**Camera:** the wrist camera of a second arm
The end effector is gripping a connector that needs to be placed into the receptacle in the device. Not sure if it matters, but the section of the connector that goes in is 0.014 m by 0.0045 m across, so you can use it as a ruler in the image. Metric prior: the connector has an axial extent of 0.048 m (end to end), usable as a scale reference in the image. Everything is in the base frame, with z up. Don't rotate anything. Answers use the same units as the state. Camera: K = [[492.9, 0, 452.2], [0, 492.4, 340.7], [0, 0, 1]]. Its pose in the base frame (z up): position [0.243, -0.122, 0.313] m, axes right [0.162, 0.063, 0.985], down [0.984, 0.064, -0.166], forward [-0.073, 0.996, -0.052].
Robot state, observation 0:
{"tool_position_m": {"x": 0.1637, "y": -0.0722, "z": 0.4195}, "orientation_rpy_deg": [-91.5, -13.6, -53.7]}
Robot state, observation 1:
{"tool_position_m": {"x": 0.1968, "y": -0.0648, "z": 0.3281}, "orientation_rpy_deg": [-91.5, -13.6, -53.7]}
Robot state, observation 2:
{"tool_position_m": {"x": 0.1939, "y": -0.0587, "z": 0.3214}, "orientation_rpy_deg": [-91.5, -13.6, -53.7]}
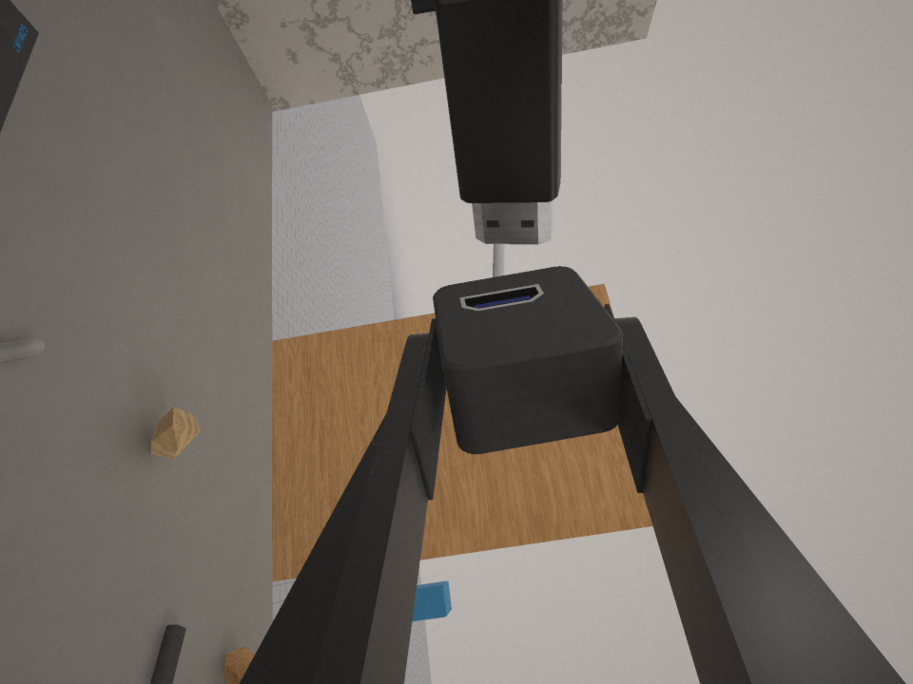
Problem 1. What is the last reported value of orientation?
[-91.5, -13.6, -53.7]
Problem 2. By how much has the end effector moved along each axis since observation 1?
{"x": -0.0029, "y": 0.0061, "z": -0.0067}
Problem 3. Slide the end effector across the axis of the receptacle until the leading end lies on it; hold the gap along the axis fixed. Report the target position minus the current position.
{"x": 0.0000, "y": -0.0002, "z": -0.0032}
